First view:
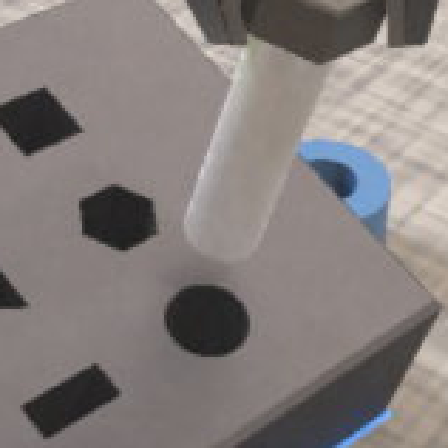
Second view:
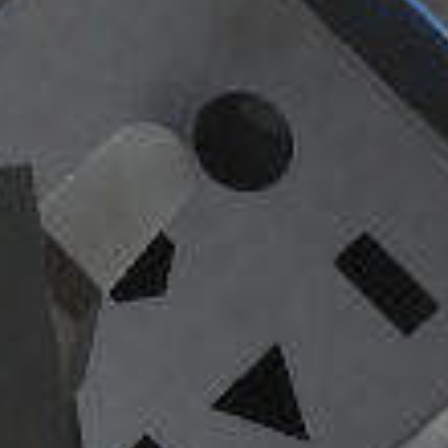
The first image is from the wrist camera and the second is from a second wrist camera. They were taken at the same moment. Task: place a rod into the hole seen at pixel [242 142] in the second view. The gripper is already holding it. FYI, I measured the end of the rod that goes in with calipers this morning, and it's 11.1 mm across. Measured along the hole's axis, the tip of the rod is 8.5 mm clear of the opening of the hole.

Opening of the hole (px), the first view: (207, 320)
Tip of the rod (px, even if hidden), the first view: (221, 232)
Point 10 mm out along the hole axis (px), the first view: (221, 281)
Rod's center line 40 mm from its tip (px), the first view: (295, 36)
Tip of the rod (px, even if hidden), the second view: (149, 167)
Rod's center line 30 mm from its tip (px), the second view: (65, 256)
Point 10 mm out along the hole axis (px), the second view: (224, 170)
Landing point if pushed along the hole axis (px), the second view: (166, 144)
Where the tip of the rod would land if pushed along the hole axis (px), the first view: (210, 266)
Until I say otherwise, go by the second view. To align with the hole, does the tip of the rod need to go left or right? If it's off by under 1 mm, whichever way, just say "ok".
Right
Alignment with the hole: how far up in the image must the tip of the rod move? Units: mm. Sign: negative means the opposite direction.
1.3
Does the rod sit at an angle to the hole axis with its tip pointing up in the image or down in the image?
Down
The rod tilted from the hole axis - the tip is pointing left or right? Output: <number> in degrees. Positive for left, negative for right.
-2
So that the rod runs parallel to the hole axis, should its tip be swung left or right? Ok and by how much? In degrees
Left, 2°
